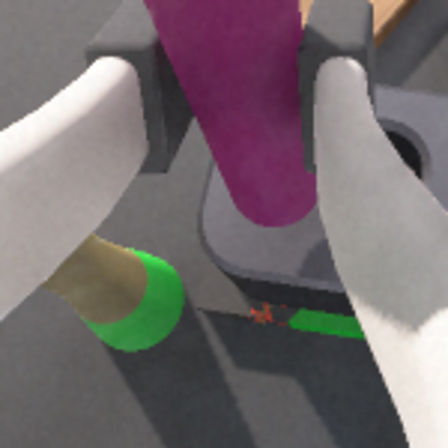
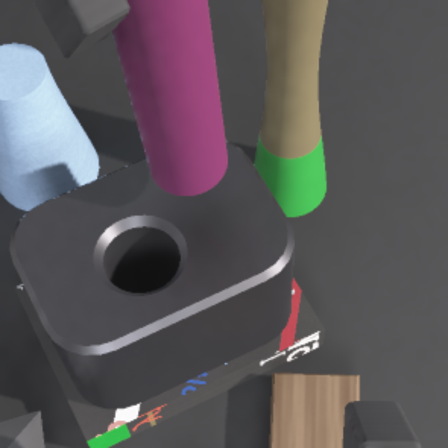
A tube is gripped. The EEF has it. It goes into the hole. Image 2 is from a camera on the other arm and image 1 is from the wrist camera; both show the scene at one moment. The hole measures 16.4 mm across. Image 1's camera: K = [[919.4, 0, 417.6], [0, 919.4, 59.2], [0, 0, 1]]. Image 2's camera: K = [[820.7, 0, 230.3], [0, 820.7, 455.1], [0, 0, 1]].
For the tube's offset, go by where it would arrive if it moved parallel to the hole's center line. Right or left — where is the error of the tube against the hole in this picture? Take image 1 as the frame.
Left

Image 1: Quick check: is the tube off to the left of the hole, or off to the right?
It's off to the left.

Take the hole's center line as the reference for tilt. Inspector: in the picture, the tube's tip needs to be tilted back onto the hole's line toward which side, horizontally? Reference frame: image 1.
Right
